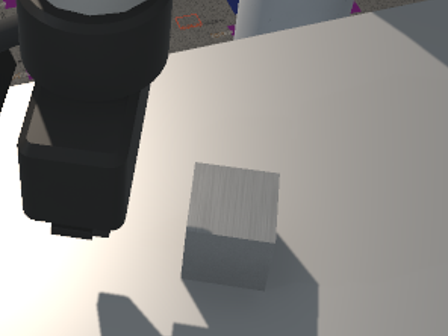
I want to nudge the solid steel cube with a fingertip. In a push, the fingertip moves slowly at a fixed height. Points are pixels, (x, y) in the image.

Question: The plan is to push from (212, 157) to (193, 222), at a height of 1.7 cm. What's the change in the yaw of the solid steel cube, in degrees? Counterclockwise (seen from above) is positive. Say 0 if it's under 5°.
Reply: 31
